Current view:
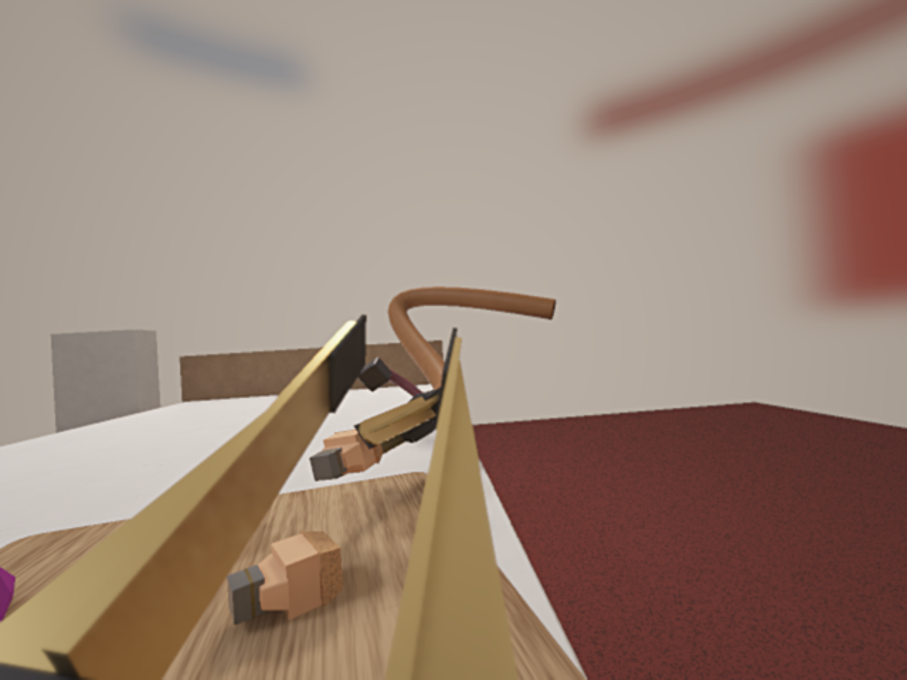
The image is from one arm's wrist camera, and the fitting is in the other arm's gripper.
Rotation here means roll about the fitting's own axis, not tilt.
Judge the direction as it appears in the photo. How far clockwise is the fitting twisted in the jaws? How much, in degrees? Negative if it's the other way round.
+28
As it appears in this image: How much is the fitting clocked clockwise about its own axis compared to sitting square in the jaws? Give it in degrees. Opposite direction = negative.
+28
